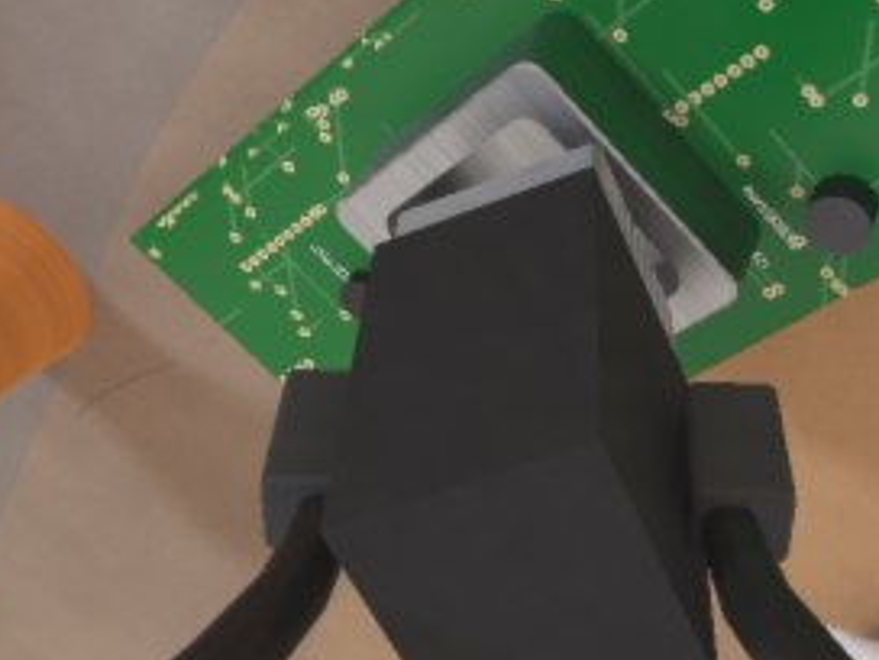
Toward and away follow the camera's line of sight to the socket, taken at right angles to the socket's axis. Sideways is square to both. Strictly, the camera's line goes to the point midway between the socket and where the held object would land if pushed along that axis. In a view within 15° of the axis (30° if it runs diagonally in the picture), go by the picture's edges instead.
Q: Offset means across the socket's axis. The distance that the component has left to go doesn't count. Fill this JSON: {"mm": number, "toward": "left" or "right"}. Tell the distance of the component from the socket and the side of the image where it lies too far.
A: {"mm": 1.2, "toward": "right"}
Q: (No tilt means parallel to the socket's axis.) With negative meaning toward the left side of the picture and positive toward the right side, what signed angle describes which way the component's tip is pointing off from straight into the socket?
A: -13°
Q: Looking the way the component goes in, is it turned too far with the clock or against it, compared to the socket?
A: With it
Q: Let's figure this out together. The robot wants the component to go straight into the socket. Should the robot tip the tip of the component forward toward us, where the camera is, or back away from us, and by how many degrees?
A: Forward toward us, 14 degrees.
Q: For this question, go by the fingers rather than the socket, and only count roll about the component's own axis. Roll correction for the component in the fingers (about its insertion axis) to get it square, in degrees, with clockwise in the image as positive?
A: 24°
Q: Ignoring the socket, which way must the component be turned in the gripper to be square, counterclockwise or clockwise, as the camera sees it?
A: It must be turned clockwise in the gripper.
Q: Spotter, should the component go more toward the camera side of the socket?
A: No
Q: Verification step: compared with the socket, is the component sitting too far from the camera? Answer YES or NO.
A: NO
